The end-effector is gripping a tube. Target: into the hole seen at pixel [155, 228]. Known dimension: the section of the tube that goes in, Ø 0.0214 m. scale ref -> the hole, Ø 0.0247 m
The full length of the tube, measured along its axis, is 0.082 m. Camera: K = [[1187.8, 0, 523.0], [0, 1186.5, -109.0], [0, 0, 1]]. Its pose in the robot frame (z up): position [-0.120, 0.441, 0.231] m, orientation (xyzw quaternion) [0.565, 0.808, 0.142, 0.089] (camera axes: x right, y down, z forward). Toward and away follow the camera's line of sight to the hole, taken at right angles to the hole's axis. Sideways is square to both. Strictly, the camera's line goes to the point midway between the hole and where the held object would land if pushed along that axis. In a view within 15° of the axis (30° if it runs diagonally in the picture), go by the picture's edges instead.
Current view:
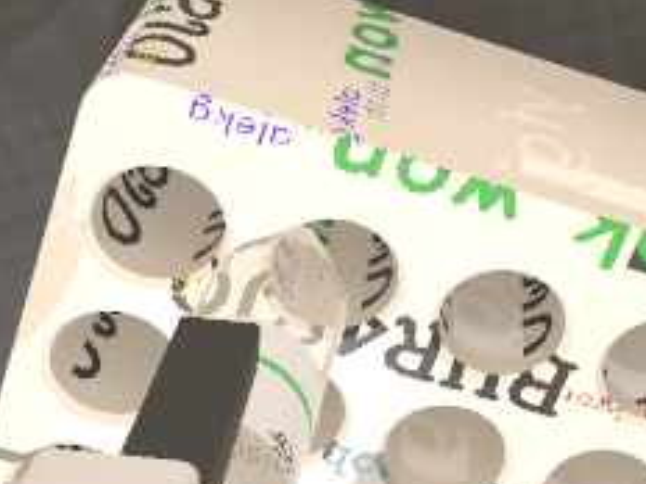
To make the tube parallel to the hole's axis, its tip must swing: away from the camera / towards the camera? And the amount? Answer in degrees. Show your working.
Tip at (301,240)
20 mm back along its center line: (275,305)
If it were straight, that would be at (280,321)
The difference has a component of 13.1 px towards the camera
At about 5.5 px/mm, that's 13.1 / 5.5 = 2.4 mm
Its back end leans asin(2.4 / 20) = 7° that way, so its tip points away from the camera
So: towards, 7 deg
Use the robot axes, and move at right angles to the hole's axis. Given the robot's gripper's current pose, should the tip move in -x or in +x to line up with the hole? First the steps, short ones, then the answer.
Move right ≈ -24.5 mm, along [0.02, 1.00, 0.00]
Move away from the camera ≈ 20.7 mm, along [1.00, -0.02, 0.00]
x: -24.5 × 0.02 + 20.7 × 1.0 = 20.2 mm
So: +x
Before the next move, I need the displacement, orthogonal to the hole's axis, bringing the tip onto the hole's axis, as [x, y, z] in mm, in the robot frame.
[20.2, -24.9, 0.0]
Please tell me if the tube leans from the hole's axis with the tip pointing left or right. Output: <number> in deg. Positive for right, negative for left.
+4
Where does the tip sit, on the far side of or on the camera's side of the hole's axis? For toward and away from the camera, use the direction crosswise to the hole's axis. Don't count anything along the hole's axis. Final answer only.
camera's side
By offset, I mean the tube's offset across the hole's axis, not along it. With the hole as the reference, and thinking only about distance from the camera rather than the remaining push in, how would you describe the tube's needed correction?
Further from the camera
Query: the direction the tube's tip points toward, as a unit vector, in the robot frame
[0.12, 0.07, -0.99]
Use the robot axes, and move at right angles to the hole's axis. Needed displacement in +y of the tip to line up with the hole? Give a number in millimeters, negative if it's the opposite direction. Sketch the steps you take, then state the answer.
Move right ≈ -24.5 mm, along [0.02, 1.00, 0.00]
Move away from the camera ≈ 20.7 mm, along [1.00, -0.02, 0.00]
y: -24.5 × 1.0 + 20.7 × -0.02 = -24.9 mm
So: -24.9
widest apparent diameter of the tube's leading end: 32 px
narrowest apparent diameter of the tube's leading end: 29 px
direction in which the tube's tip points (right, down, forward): [0.01, -0.20, 0.98]
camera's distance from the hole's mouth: 23.7 cm
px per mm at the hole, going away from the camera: 4.6
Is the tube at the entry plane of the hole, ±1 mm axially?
no
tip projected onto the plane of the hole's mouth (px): (317,178)
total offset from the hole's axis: 32.1 mm
